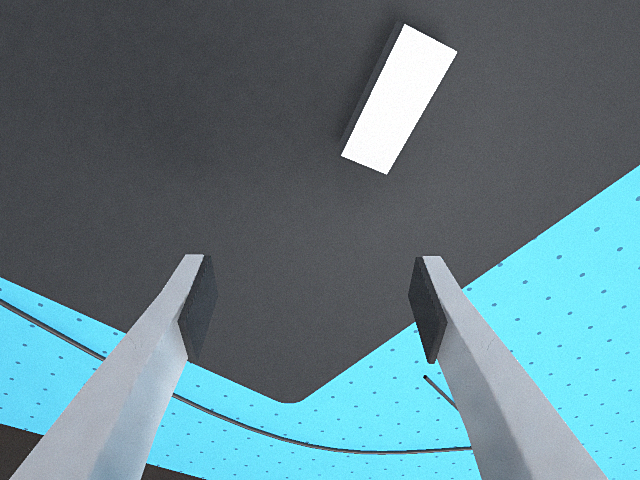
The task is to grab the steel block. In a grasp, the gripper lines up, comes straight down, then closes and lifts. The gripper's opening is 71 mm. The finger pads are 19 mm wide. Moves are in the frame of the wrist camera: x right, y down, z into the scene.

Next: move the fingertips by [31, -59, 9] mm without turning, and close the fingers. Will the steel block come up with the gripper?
No

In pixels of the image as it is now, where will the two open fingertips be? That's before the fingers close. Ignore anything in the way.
[303, 120] and [486, 122]

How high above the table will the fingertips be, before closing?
18 mm

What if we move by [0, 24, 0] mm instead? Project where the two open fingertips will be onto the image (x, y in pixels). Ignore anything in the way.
[215, 343] and [411, 343]

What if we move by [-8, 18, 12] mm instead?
[202, 319] and [382, 319]

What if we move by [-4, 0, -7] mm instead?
[198, 277] and [404, 278]
